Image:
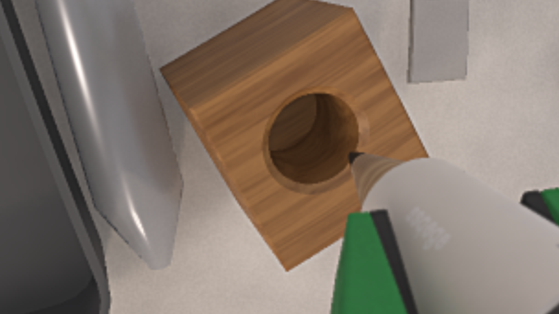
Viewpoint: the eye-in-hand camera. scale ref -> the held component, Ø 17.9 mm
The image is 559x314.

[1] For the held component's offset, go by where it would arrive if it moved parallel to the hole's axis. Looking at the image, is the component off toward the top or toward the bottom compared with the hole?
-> It's off toward the top of the image.
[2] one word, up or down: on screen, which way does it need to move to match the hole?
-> down
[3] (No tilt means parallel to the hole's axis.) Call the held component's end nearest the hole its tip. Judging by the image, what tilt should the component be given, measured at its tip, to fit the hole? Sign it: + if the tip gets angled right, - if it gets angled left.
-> -8.2°
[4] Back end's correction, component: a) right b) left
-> a
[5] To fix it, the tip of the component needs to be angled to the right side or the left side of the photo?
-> It needs to be angled to the left side.
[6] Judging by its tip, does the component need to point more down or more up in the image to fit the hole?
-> up
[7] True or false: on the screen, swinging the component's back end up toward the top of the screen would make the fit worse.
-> True
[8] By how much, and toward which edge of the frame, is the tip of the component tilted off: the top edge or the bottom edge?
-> 3.2° toward the bottom edge
